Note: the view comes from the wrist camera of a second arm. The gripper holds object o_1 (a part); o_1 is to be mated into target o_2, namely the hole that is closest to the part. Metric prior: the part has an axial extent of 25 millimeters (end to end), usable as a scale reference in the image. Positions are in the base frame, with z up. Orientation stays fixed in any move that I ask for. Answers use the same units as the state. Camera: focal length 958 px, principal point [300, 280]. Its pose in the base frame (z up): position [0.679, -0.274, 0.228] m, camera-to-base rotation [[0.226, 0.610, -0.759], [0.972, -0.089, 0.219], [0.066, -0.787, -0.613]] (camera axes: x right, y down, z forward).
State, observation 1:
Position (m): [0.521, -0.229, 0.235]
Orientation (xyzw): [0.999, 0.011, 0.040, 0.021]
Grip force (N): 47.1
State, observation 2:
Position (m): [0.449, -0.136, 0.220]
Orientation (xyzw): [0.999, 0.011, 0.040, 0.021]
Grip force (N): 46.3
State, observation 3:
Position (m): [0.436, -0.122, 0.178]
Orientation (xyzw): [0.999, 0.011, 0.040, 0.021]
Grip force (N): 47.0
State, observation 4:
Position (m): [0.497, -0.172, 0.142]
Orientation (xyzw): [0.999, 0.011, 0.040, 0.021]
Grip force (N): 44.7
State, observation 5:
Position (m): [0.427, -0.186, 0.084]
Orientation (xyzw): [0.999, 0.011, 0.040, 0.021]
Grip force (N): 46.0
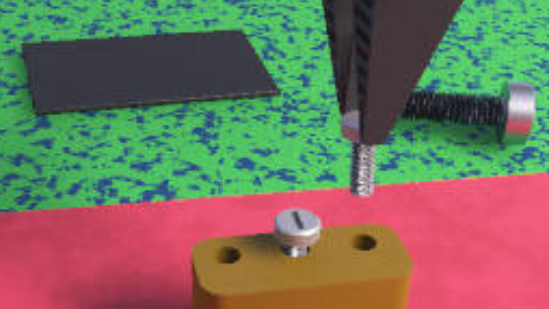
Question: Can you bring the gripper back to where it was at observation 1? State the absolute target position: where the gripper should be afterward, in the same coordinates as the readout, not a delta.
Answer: [0.521, -0.229, 0.235]
